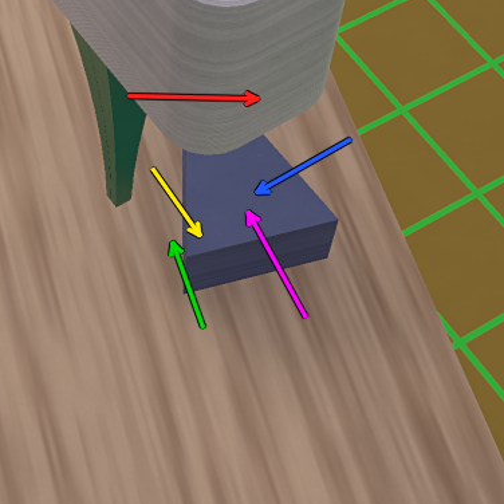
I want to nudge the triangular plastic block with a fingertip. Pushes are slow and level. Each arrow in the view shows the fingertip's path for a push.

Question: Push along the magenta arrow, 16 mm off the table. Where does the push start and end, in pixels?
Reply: From (305, 316) to (248, 212)

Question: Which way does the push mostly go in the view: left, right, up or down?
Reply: up

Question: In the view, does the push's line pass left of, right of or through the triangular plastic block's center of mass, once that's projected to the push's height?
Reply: Through it

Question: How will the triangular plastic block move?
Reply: It slides along with almost no turn.
